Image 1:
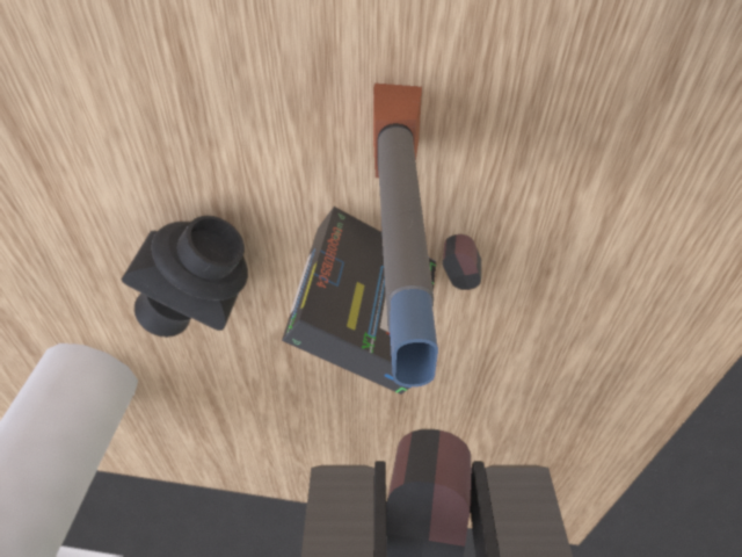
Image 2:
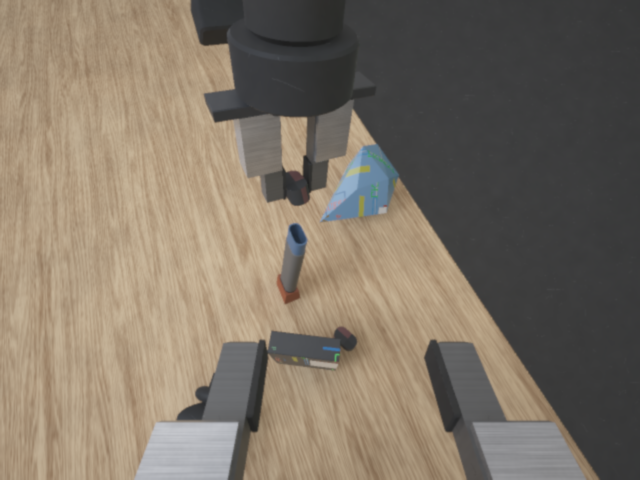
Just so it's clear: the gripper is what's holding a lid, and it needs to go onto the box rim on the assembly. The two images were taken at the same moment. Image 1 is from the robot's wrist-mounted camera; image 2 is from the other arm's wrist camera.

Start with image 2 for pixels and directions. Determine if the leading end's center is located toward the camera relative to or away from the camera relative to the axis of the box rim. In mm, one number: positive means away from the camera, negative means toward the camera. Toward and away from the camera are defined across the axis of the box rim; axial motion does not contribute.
9.5

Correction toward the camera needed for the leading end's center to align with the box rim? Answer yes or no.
yes

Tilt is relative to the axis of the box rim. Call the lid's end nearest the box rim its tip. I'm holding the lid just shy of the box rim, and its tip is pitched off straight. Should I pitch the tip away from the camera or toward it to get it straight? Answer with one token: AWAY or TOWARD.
AWAY

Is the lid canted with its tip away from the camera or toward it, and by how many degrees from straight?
Tip toward the camera, 11°

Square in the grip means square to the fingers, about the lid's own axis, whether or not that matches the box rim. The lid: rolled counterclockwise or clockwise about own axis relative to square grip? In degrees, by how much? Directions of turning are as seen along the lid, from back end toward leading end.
1° clockwise

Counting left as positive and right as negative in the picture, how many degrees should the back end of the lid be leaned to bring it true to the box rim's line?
-19°

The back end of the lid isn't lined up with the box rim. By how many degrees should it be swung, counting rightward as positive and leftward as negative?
+19°

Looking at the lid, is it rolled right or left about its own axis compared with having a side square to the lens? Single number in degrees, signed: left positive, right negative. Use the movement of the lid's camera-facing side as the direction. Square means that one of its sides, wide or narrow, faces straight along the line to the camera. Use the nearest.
-12

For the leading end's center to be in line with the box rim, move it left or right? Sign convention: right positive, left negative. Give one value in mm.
5.3

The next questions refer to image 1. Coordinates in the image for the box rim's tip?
(415, 364)

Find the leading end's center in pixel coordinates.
(431, 475)

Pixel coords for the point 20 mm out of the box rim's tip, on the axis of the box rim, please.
(421, 437)

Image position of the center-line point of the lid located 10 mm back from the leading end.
(427, 517)

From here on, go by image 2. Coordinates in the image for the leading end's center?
(297, 195)

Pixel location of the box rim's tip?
(297, 233)

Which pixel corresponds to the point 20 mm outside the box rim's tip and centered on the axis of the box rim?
(300, 219)

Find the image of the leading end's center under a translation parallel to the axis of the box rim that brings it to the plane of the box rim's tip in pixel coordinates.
(292, 222)

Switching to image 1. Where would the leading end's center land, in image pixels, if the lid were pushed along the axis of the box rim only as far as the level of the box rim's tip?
(417, 338)
